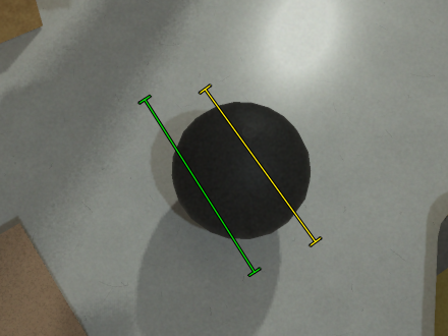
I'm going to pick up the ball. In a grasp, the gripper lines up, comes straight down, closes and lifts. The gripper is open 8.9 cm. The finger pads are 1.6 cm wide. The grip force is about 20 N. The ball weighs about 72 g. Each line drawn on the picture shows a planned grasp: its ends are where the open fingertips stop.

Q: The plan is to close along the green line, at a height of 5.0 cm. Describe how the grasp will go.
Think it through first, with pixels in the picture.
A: Open fingertips: [144, 99] and [254, 272]
Way in: clear.
The fingers overlap it by 0.5 cm from their tips.
They meet a corner or a slope.
That's too steep for friction to hold.
Answer: It slips out as the fingers close.
